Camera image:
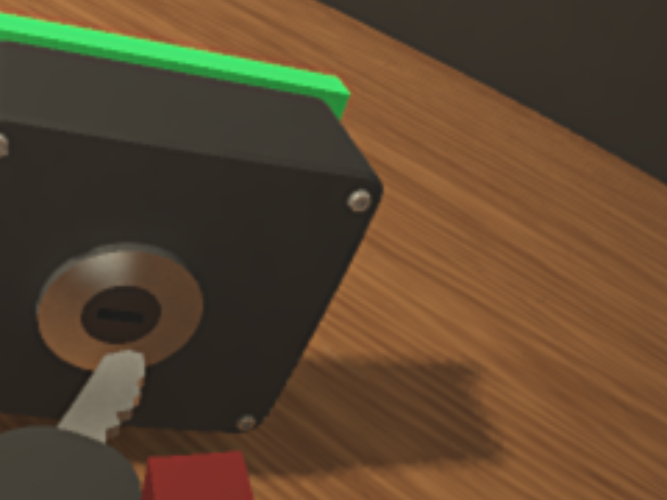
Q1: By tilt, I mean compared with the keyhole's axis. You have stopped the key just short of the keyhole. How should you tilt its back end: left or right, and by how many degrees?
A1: Right, 26°
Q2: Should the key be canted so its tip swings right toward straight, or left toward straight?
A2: Left
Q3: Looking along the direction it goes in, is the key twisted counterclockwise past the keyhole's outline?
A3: Yes.
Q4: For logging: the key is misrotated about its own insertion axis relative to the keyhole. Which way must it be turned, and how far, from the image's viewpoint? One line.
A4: clockwise 11 degrees
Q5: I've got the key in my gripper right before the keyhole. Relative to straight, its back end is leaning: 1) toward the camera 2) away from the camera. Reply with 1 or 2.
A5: 1
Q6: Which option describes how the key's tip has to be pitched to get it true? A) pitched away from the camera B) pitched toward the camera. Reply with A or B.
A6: B
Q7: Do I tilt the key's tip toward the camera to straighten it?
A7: Yes.
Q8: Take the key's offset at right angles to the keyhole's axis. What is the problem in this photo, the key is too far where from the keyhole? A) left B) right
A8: B
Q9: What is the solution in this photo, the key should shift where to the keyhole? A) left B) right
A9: A
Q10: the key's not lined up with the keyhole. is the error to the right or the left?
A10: to the right
